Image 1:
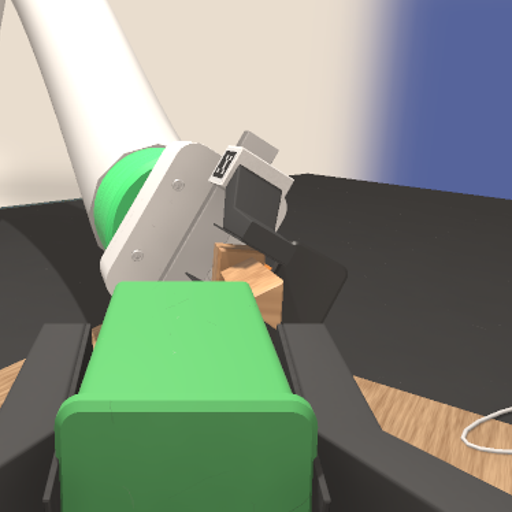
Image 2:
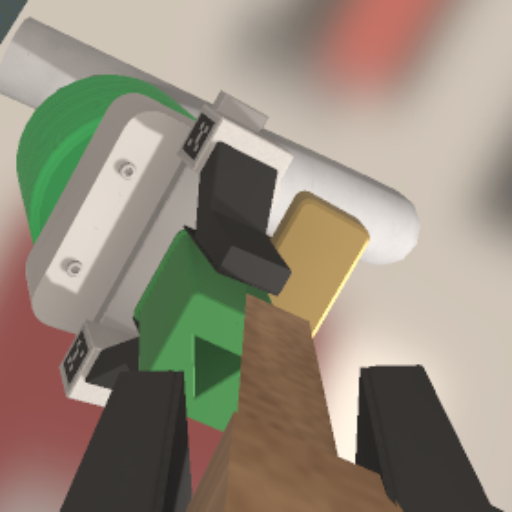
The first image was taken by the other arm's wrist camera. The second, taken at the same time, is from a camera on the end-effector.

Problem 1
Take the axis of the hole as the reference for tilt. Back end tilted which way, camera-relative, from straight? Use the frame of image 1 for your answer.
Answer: Away from the camera.
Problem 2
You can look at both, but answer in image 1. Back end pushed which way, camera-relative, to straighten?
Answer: Toward the camera.
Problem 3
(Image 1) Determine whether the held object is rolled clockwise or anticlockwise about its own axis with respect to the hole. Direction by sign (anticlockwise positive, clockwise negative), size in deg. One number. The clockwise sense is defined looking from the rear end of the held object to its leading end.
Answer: 4
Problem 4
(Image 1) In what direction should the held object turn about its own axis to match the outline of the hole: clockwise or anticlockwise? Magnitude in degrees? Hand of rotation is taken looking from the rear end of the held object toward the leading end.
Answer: Clockwise, 4°
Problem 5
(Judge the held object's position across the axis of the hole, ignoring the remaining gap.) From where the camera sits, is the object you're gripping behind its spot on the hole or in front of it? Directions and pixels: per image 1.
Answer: Behind
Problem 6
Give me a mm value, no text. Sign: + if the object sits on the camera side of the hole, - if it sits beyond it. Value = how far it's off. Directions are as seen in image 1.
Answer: -7.4
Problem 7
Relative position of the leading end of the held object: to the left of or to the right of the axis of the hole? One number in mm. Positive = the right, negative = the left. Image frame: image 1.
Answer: 19.8
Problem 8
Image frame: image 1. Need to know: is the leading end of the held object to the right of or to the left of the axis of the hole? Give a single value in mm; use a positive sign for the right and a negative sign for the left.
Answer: 19.8
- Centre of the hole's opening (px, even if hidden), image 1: (182, 339)
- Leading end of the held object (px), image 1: (267, 305)
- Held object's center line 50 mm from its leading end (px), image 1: (243, 277)
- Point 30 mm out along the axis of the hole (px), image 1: (181, 287)
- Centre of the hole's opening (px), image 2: (214, 365)
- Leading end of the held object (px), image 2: (269, 324)
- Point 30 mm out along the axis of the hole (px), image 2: (229, 442)
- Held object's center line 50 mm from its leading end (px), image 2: (274, 464)
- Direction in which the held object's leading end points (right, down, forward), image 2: [-0.03, -0.11, 0.99]
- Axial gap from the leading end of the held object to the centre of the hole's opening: 24.7 mm
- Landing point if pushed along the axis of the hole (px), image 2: (250, 278)
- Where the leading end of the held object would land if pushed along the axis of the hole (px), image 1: (287, 351)
